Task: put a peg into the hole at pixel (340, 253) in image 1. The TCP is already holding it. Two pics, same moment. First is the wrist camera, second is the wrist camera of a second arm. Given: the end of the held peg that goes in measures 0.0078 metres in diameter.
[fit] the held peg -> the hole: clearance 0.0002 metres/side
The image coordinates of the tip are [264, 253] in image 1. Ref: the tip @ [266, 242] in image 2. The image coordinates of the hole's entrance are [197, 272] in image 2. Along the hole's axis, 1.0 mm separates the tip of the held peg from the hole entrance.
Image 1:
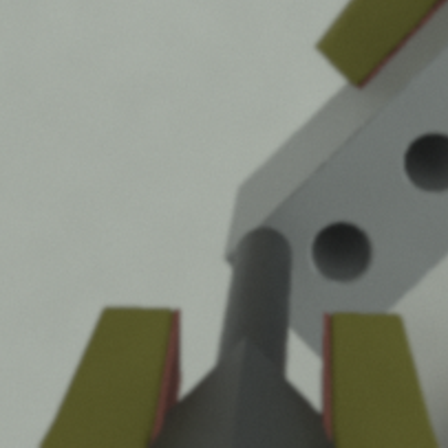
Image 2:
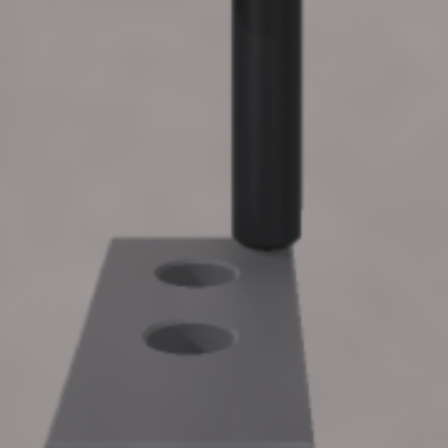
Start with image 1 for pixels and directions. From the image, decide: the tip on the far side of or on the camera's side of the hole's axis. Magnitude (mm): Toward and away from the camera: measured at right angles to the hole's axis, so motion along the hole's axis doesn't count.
0 mm
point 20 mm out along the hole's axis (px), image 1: [344, 311]
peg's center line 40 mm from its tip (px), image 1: [248, 391]
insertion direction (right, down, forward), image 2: [0.00, 0.99, 0.13]
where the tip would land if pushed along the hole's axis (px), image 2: [266, 250]
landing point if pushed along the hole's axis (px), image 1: [264, 250]
